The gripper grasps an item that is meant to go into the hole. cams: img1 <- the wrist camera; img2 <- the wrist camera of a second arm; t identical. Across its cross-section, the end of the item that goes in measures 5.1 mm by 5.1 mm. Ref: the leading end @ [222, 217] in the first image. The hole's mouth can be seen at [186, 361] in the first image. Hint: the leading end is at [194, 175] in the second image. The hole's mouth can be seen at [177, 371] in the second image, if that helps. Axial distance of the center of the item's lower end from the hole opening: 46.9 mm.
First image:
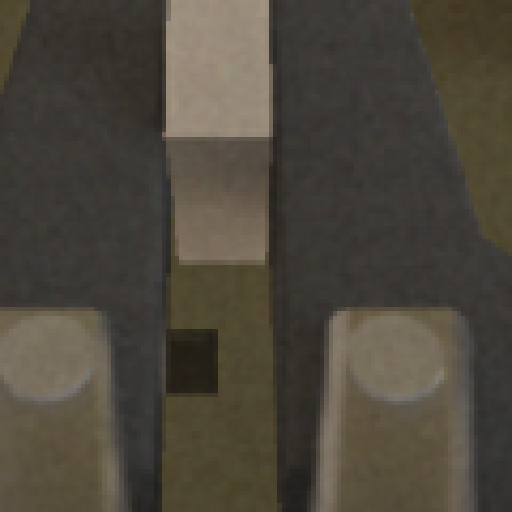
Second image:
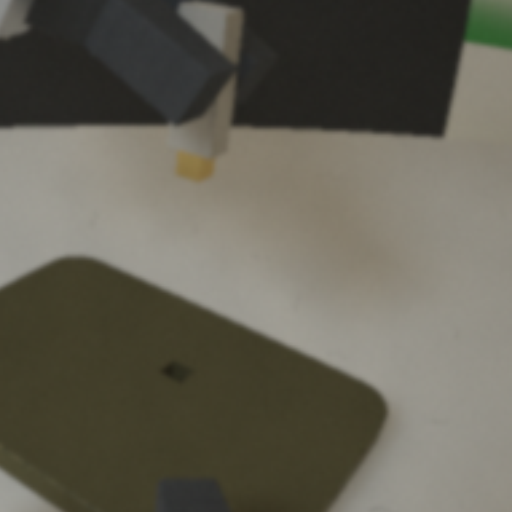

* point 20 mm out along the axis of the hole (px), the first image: [182, 309]
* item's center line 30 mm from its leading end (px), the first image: [218, 65]
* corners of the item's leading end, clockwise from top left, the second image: [175, 175], [190, 168], [213, 176], [198, 183]
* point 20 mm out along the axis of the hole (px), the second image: [188, 293]
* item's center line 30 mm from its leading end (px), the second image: [210, 13]
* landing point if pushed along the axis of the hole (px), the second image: [168, 378]
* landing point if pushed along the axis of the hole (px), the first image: [223, 362]
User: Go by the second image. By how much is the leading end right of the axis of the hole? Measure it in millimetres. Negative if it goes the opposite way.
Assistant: -1.8
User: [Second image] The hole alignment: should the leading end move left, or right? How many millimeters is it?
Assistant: right, 1.8 mm
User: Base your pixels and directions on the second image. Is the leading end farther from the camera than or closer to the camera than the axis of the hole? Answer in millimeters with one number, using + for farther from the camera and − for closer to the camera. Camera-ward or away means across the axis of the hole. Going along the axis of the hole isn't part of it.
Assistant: -3.0
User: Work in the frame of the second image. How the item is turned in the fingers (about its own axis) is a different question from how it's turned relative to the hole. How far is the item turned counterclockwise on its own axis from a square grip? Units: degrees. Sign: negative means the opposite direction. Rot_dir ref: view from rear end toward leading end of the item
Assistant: 0
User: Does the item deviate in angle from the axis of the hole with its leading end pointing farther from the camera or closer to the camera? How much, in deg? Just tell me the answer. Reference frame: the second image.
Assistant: 0°
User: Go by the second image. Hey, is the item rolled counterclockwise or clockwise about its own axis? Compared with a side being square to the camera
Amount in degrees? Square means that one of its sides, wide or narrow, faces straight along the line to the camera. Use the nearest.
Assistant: Unclear from this view: somewhere between 46° clockwise and 1° clockwise. I'd look again from closer, or from another side.
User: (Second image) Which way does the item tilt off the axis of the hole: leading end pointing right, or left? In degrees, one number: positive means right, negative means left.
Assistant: 0
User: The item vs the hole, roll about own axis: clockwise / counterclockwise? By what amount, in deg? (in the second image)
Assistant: 0°
